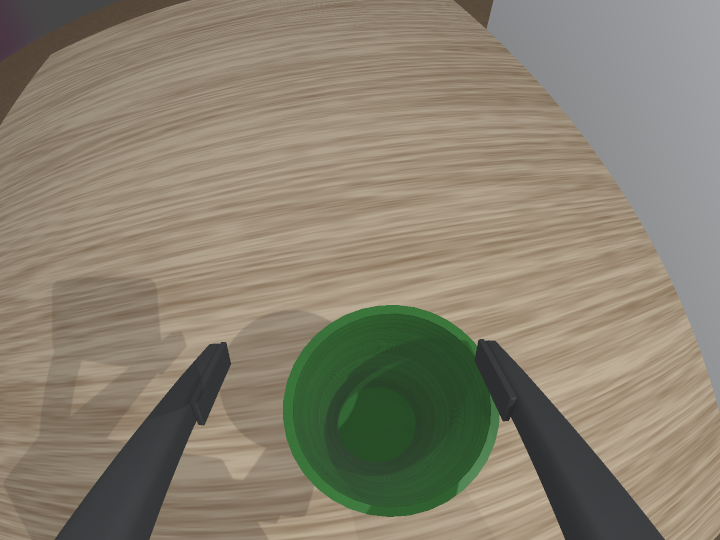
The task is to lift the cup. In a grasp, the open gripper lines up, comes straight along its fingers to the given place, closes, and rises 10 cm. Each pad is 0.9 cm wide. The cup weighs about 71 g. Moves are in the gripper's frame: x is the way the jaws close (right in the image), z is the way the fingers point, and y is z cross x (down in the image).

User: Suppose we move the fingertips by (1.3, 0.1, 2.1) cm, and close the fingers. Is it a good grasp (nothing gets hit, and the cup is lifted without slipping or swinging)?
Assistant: No

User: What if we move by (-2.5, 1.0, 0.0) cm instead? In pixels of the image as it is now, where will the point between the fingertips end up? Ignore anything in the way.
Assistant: (282, 377)

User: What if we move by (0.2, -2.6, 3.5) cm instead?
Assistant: (355, 245)

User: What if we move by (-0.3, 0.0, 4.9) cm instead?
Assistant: (345, 291)

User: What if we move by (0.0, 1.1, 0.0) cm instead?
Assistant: (352, 380)
